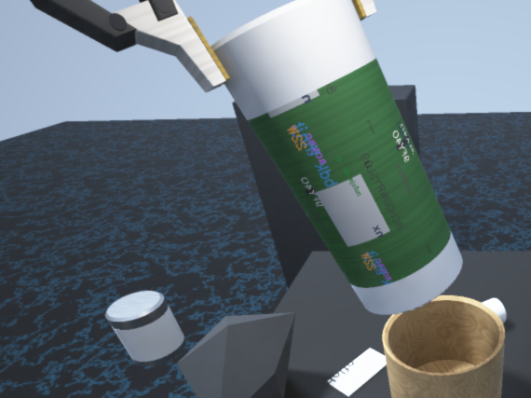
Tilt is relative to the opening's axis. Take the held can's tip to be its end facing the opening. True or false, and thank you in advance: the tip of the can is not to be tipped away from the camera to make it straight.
False
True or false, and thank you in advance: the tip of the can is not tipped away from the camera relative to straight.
True
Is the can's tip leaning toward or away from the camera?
It's leaning toward the camera.
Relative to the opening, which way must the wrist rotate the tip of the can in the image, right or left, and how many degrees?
Left, 19.7 degrees
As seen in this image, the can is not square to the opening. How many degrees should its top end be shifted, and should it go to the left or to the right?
19.7 degrees, to the right
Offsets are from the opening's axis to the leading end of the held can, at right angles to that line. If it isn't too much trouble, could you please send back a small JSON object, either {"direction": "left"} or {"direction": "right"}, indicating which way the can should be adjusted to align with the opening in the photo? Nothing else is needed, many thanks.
{"direction": "right"}
